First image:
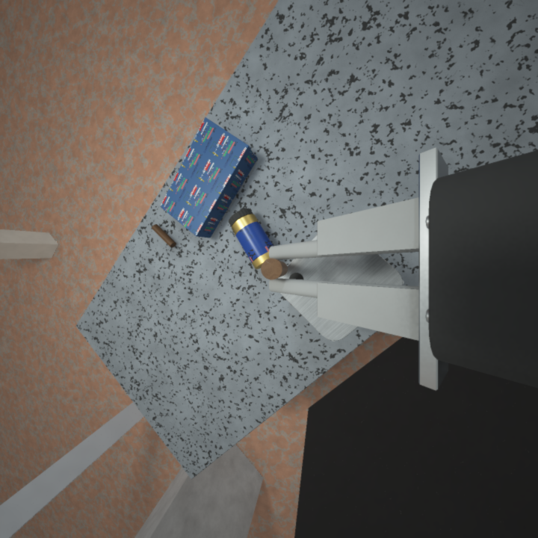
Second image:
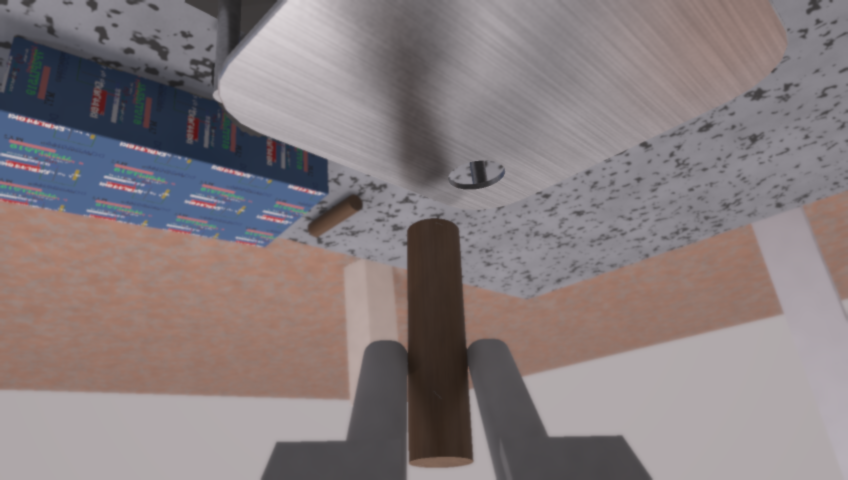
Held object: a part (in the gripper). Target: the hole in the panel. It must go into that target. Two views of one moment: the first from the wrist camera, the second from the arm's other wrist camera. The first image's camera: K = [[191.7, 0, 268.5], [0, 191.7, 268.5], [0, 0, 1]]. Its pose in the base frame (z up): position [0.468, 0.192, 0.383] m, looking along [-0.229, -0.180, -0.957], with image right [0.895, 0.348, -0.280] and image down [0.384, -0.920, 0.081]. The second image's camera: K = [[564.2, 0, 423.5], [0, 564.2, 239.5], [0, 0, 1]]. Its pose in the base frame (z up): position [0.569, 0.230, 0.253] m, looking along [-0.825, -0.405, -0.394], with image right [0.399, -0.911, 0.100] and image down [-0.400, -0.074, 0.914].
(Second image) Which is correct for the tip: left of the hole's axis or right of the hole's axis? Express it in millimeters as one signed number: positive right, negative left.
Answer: -14.7

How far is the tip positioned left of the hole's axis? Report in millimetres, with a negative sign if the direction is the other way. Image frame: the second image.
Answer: 14.7

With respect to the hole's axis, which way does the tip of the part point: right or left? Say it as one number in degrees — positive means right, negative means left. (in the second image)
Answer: 3.7

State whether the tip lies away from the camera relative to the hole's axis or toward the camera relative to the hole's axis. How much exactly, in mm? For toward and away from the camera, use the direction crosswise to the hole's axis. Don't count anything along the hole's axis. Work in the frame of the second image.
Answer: Away, 13.7 mm

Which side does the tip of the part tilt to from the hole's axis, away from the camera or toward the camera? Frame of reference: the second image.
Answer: Away

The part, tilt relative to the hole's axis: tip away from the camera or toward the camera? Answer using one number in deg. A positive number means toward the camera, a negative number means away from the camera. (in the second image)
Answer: -7.7
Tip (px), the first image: (280, 268)
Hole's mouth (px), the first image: (296, 280)
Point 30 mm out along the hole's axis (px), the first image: (291, 284)
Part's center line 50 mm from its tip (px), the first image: (274, 268)
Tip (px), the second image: (433, 232)
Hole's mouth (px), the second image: (476, 175)
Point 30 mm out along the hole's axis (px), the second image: (492, 275)
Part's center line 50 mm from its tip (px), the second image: (438, 400)
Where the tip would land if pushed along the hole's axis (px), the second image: (429, 204)
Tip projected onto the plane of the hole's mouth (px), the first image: (282, 268)
